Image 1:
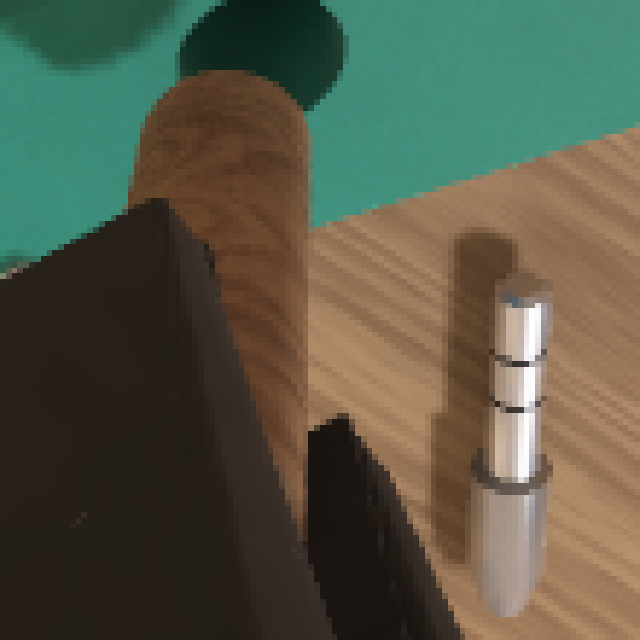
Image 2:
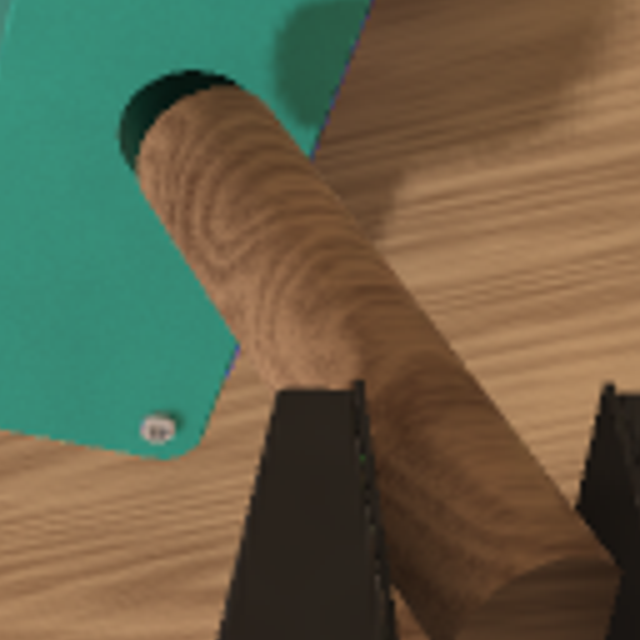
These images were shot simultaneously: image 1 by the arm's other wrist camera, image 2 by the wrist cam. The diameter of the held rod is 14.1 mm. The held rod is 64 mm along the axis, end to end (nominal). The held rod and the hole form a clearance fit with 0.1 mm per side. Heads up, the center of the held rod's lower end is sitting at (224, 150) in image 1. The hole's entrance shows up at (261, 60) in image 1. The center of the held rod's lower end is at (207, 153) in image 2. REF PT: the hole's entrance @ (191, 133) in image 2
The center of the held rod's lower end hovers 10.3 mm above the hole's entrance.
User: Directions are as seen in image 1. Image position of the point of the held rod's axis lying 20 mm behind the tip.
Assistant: (214, 243)
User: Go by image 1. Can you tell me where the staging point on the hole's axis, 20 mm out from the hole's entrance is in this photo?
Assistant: (300, 205)
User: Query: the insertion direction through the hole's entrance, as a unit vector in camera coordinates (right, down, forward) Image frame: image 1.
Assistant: [0.02, -0.68, 0.74]
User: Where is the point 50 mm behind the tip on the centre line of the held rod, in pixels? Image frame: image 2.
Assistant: (452, 504)
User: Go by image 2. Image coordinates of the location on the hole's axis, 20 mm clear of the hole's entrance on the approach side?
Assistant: (196, 256)
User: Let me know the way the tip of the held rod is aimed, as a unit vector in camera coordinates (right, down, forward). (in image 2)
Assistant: [-0.32, -0.64, 0.70]
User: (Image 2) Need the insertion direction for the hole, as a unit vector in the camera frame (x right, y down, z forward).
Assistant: [0.02, -0.68, 0.74]
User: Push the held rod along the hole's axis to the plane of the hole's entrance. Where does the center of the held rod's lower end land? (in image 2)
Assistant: (204, 93)
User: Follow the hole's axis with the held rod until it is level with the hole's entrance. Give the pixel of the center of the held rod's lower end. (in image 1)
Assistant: (207, 78)
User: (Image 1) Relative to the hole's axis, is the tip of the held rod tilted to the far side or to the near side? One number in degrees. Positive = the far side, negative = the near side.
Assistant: 18.9
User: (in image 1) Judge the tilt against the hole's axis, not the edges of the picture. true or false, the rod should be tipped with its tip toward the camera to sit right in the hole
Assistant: true
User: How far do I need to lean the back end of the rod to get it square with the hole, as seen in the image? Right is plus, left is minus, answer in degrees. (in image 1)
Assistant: 6.3°
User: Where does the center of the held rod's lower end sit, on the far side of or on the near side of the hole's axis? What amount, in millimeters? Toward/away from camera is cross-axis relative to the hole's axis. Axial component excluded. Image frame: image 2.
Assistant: near side, 4.5 mm
